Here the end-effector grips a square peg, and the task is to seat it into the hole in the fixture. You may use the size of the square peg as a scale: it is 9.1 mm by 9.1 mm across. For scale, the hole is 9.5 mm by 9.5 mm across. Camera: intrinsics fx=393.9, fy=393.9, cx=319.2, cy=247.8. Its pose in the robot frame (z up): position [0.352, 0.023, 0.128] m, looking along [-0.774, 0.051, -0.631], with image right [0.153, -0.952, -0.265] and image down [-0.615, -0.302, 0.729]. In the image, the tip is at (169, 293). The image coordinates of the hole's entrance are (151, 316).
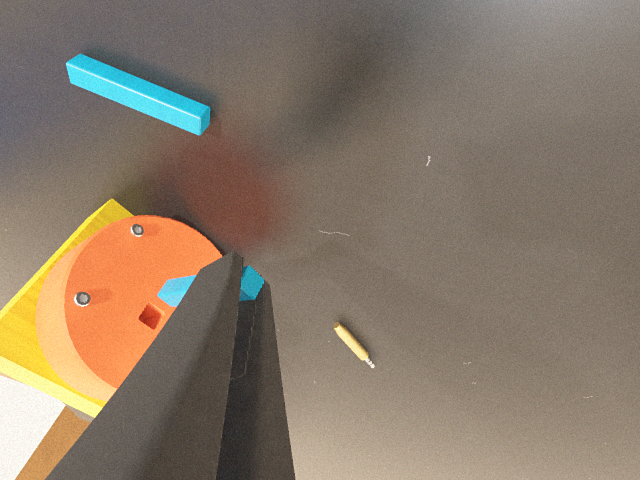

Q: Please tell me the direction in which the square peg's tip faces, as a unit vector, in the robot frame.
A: [-0.69, 0.72, -0.09]
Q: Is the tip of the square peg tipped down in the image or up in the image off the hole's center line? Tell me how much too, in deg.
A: up, 7°
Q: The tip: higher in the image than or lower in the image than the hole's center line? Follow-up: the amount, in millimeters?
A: higher, 7.0 mm
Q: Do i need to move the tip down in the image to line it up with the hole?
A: yes
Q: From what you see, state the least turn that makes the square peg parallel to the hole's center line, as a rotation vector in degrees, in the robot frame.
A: [3, 4, 5]
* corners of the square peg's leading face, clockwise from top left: (168, 280), (181, 291), (171, 306), (157, 295)
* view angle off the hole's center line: 27°
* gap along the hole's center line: 20.9 mm
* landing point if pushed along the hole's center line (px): (147, 301)
